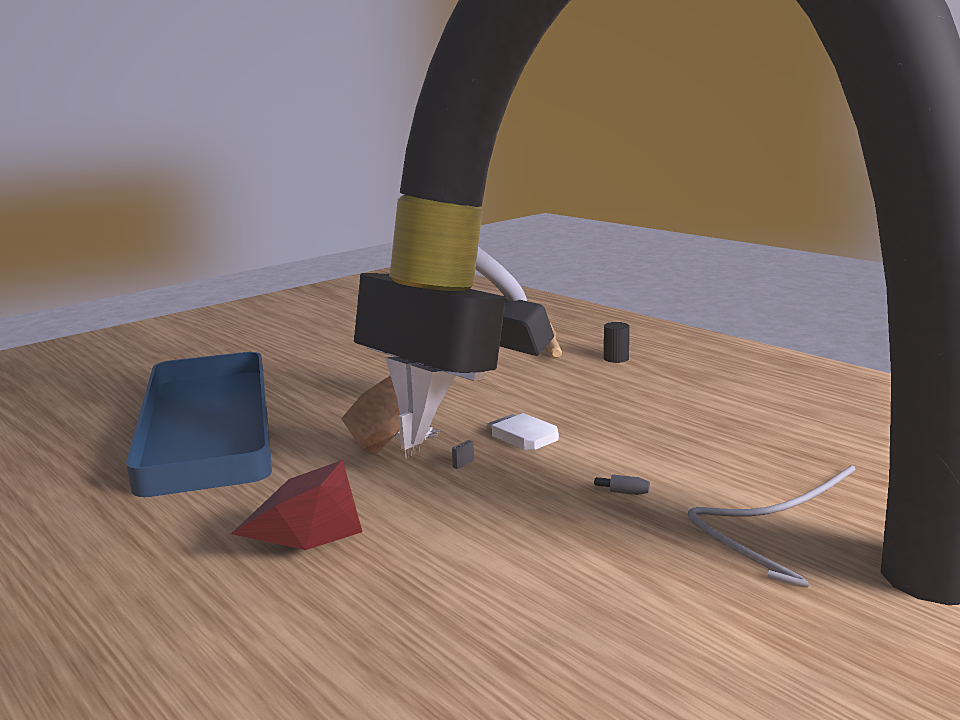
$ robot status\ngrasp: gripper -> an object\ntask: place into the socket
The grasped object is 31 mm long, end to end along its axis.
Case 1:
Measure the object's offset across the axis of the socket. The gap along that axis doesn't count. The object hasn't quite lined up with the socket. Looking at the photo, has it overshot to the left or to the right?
It has overshot to the left.
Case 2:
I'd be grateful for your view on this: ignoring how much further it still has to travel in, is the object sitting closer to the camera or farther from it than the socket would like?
closer
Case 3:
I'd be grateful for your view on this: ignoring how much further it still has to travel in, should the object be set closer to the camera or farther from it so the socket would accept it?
farther
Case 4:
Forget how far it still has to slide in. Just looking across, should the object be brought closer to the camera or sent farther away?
farther away
